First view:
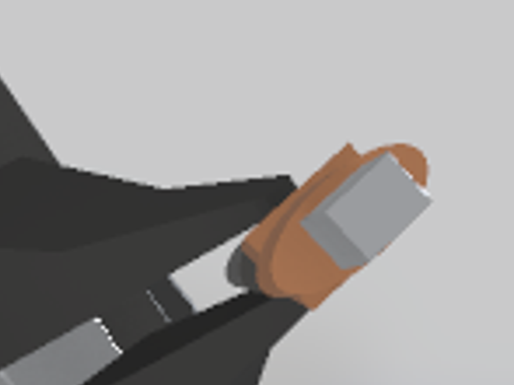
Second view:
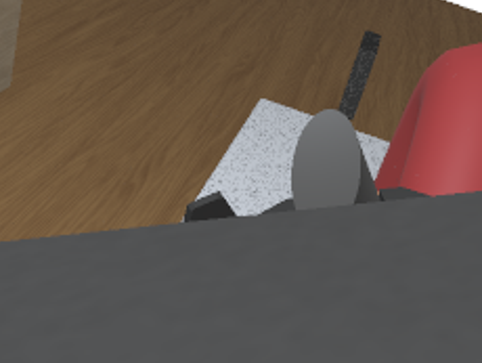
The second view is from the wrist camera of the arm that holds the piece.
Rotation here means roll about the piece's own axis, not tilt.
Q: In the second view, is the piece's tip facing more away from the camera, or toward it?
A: away
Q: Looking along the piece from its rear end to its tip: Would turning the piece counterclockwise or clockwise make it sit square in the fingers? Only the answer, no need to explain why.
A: counterclockwise
